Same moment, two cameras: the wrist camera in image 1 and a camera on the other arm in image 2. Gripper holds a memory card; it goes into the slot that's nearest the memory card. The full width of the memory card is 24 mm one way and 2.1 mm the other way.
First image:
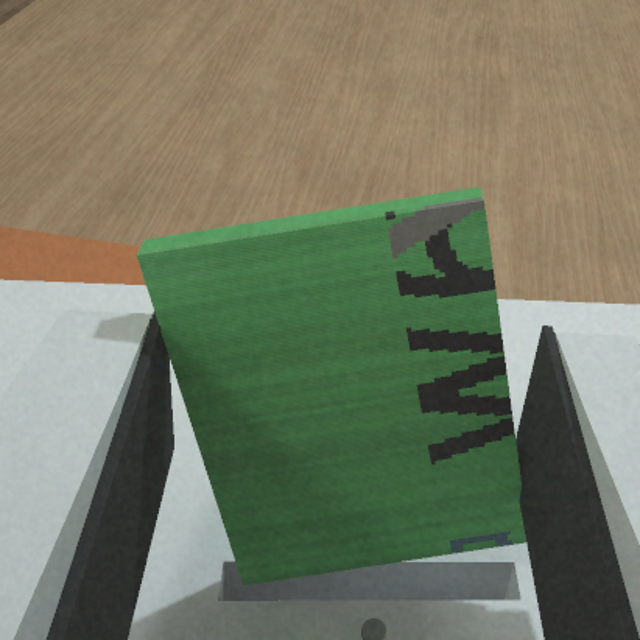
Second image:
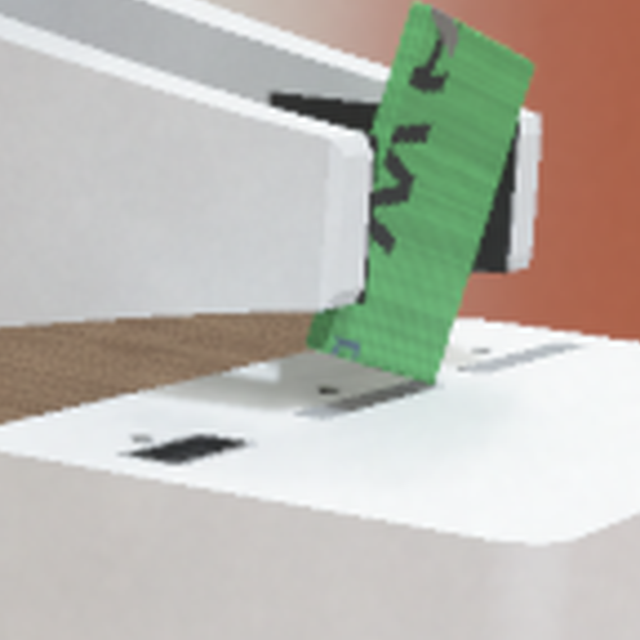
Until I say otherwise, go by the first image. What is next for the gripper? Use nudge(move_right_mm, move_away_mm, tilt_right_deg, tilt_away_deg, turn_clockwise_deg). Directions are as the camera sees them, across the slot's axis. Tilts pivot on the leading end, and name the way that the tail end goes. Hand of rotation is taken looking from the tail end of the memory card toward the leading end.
nudge(-0.9, -0.3, 15, -6, -1)
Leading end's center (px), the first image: (386, 555)
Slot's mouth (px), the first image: (372, 580)
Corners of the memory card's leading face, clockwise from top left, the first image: (247, 566), (525, 524), (529, 544), (243, 587)
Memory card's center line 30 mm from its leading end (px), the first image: (316, 243)
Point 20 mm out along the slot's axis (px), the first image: (393, 414)
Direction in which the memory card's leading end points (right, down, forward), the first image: [0.15, 0.91, 0.40]
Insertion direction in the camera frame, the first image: [-0.11, 0.85, 0.51]
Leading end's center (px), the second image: (371, 366)
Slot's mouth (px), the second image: (371, 398)
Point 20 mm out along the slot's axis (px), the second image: (386, 183)
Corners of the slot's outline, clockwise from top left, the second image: (289, 413), (415, 379), (449, 384), (324, 419)
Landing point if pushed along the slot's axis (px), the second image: (369, 400)
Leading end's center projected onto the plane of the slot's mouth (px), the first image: (383, 578)
